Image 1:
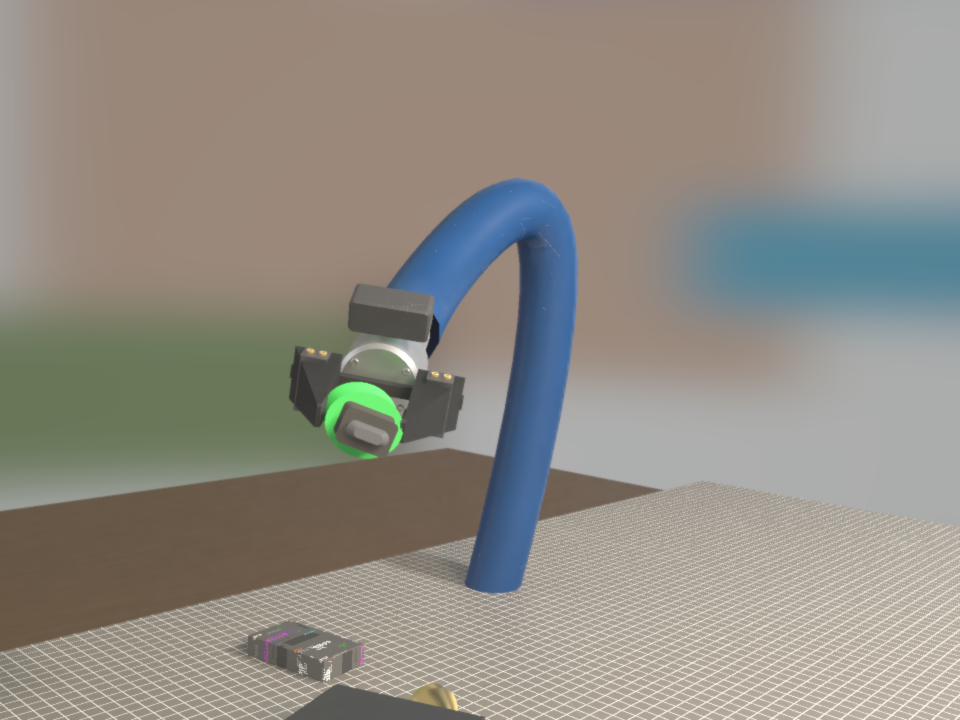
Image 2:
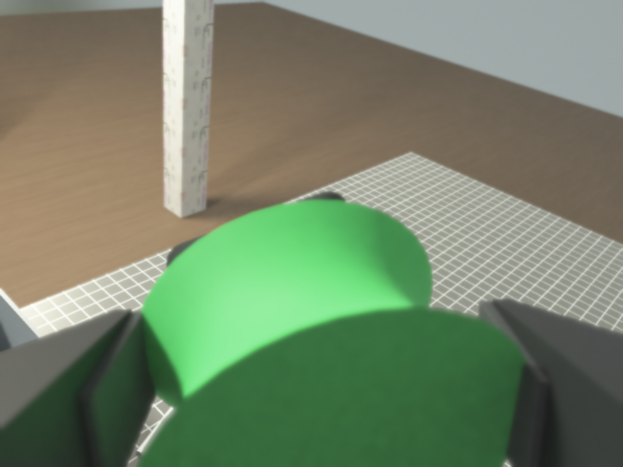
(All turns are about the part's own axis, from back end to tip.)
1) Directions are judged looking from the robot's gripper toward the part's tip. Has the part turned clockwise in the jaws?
No
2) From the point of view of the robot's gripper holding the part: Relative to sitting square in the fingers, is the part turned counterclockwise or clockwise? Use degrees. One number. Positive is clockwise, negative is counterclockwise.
-14
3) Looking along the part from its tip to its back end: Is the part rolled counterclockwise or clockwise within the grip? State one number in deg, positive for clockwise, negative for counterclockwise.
14
